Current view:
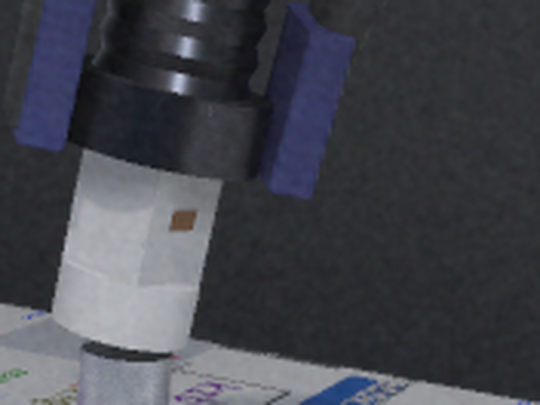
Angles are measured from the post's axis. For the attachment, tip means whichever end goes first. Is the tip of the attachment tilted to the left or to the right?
The tip is tilted to the left.
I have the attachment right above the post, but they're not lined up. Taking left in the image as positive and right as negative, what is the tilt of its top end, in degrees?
-7°
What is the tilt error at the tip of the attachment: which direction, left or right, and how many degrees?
Left, 7°
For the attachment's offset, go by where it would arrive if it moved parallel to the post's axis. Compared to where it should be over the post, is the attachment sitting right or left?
left
